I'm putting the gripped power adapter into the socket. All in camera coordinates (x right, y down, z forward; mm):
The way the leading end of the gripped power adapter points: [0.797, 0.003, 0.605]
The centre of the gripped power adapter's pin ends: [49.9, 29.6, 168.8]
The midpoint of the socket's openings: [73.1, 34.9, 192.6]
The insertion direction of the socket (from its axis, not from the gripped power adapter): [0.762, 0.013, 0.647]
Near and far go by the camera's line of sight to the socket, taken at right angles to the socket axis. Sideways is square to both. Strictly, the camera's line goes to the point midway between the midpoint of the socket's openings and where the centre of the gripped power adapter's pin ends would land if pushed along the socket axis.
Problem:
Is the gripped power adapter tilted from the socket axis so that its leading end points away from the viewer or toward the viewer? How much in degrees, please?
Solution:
3° toward

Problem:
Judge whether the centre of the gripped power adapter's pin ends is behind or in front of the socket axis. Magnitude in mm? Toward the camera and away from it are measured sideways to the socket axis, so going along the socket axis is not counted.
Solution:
4.4 mm in front

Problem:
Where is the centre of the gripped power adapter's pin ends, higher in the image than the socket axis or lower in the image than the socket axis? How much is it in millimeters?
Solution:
3.7 mm higher
